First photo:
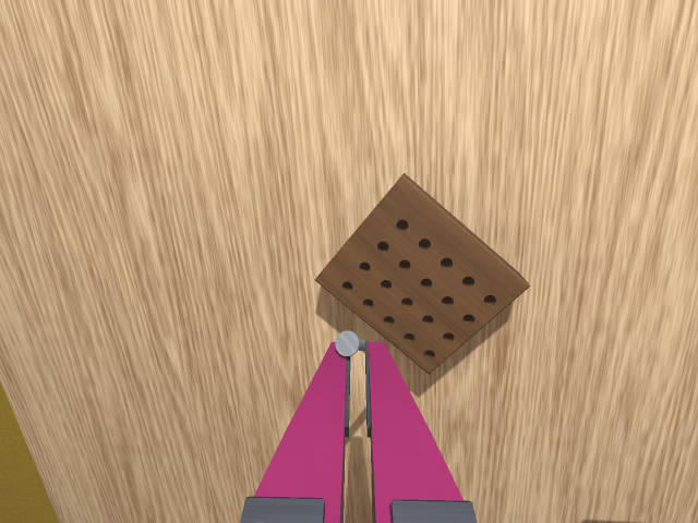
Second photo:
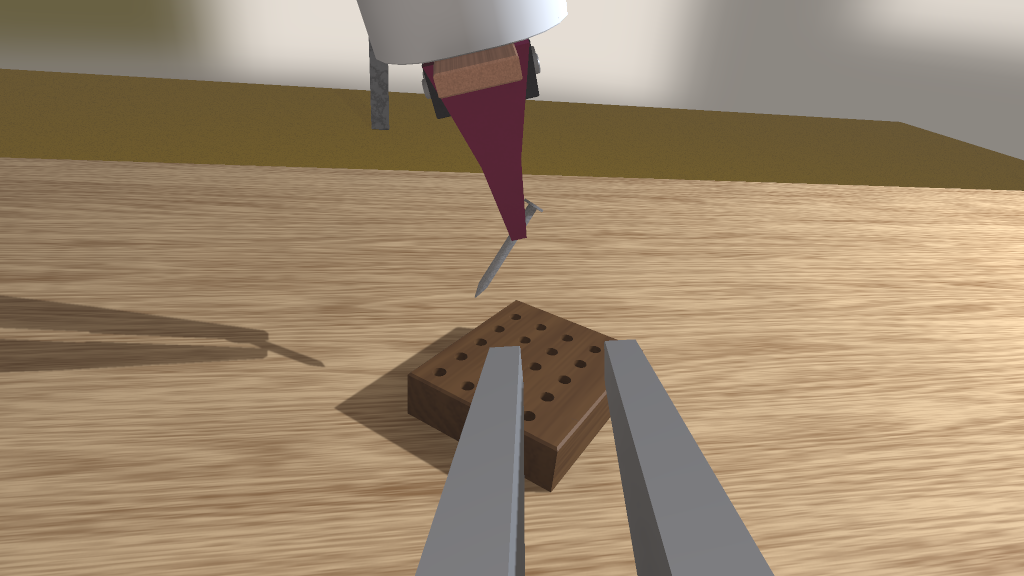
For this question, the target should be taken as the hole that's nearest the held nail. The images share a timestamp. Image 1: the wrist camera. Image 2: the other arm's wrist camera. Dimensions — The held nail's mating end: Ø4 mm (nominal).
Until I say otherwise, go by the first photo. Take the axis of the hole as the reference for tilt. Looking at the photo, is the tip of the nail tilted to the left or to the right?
To the right.

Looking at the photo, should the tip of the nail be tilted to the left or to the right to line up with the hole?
To the left.

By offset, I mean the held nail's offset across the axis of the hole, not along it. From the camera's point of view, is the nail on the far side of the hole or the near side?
The far side

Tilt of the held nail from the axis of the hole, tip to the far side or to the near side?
far side

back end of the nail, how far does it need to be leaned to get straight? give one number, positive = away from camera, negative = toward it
+29.2°

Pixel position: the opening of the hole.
x=388, y=321

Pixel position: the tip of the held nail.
x=385, y=348

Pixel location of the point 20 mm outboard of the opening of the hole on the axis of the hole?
x=385, y=340

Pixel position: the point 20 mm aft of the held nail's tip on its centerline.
x=370, y=346

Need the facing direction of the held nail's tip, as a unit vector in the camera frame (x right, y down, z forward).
[0.39, 0.22, 0.89]

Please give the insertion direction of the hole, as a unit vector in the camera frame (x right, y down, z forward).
[0.18, -0.31, 0.93]

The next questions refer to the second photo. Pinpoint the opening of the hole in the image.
x=480, y=342

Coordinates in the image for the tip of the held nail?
x=475, y=297

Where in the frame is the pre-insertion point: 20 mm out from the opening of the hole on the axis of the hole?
x=483, y=301

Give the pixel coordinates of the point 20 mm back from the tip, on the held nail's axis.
x=501, y=256

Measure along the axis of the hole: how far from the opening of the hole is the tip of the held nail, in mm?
21.8 mm

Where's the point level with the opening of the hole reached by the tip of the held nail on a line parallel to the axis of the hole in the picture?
x=472, y=342

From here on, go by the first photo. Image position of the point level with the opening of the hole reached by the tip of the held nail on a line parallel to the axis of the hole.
x=388, y=327
